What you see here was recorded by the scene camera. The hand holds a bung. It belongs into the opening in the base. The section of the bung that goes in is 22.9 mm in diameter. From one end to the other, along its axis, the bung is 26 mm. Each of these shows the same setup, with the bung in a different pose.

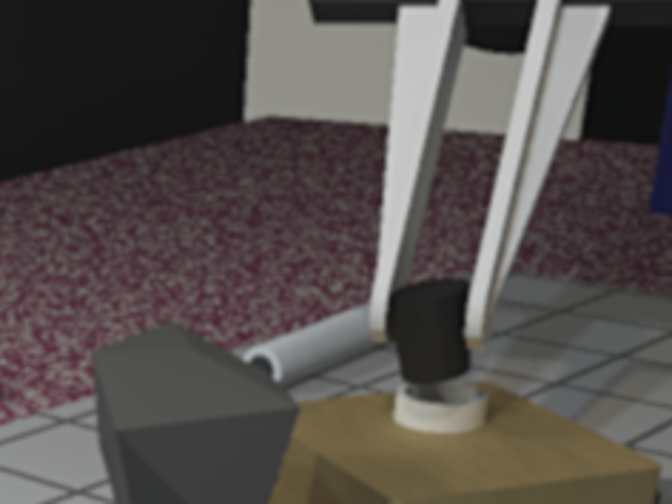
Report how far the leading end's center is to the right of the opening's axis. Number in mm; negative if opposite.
-2.7

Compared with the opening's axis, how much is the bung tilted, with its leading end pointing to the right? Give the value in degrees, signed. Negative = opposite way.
11

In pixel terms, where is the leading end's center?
x=435, y=373

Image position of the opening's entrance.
x=442, y=392

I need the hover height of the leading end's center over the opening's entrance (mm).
9.2 mm

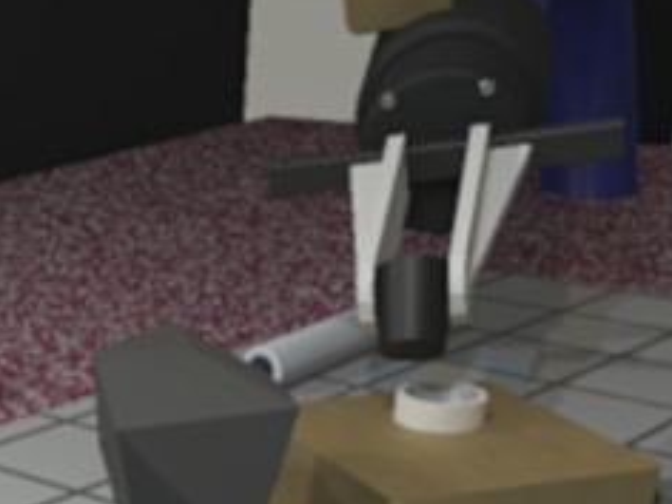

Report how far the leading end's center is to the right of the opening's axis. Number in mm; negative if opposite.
-10.9

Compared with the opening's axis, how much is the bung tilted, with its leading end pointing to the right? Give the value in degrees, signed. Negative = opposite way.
6

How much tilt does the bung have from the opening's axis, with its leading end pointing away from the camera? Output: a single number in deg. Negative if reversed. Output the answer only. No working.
-33

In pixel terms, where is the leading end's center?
x=412, y=350

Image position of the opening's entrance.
x=442, y=392

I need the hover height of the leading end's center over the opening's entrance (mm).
13.6 mm

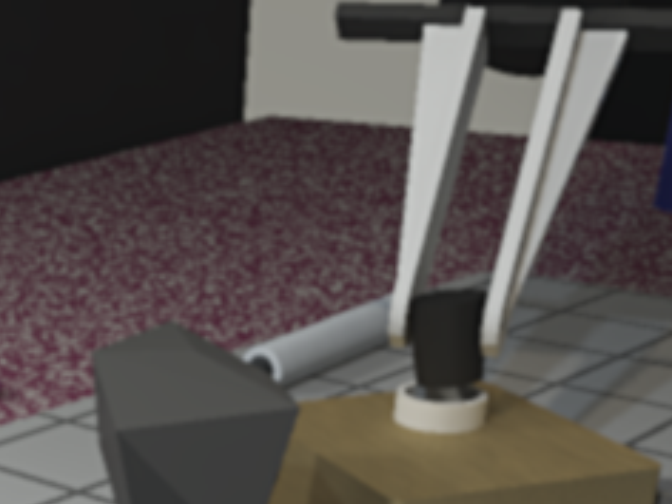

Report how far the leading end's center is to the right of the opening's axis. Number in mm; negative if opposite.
1.8

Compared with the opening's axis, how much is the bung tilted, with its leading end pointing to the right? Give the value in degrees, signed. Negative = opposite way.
9

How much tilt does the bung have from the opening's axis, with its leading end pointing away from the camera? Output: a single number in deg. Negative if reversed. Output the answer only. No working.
-1

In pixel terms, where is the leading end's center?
x=449, y=380

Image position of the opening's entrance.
x=442, y=392

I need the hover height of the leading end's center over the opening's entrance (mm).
4.2 mm

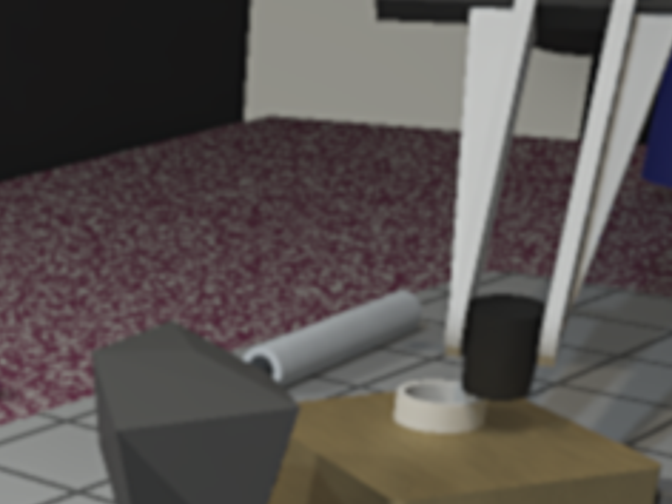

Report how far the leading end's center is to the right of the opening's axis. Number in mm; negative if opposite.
16.1

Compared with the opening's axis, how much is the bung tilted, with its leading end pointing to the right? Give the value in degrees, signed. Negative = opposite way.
0

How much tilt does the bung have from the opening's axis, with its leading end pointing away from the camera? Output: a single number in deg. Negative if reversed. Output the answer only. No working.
5

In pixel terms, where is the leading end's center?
x=495, y=389

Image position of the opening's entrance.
x=442, y=392

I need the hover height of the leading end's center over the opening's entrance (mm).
5.0 mm

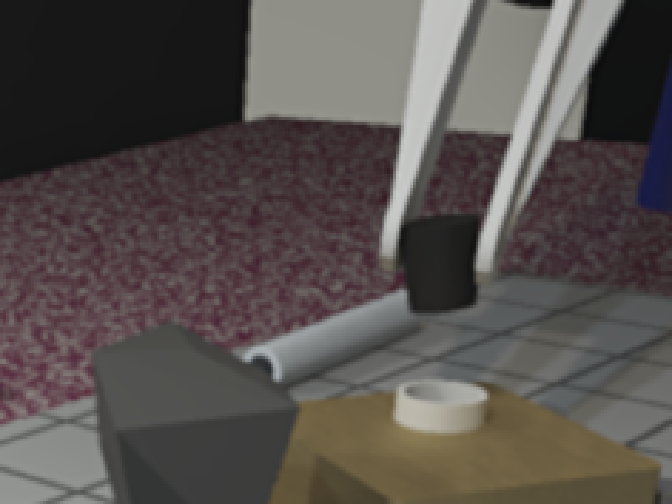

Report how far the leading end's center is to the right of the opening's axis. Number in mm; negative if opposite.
-3.1

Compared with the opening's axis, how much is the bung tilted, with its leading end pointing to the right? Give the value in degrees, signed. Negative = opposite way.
10

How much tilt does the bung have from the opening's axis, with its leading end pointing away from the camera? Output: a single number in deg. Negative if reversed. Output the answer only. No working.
-1

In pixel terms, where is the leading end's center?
x=443, y=306

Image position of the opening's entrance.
x=442, y=392

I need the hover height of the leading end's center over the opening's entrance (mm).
25.0 mm

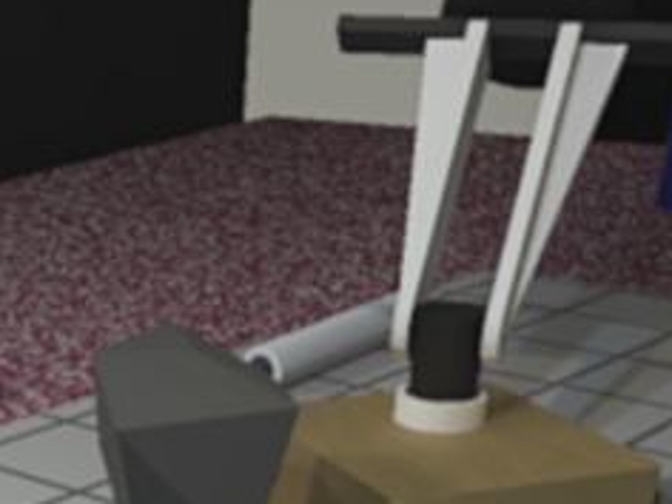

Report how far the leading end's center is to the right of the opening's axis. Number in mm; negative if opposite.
0.0

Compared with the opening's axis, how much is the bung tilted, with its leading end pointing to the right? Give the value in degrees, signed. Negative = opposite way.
0

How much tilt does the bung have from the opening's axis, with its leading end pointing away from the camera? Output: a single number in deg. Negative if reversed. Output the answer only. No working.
0

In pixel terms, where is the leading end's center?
x=442, y=392

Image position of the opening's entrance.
x=442, y=392

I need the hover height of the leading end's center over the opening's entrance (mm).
0.1 mm

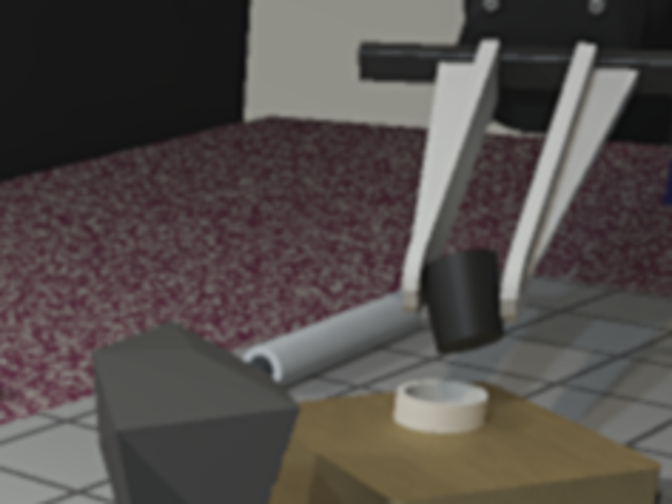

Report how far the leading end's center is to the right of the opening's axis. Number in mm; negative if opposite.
6.6

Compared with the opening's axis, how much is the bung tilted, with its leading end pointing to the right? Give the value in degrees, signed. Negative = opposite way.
16

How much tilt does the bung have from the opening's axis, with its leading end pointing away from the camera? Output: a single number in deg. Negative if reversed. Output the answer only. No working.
-27

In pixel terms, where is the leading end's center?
x=470, y=343

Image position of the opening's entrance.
x=442, y=392

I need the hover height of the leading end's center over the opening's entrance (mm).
14.9 mm

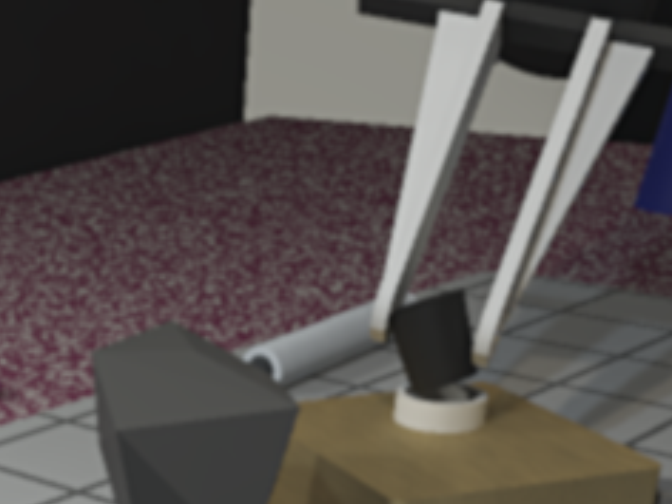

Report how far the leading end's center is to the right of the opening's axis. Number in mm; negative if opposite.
0.3

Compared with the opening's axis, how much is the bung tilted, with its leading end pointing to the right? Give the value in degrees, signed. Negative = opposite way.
21

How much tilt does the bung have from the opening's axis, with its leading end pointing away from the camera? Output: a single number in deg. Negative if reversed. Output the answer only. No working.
-8

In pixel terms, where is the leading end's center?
x=444, y=382

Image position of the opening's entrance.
x=442, y=392

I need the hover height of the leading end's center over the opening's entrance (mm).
4.6 mm
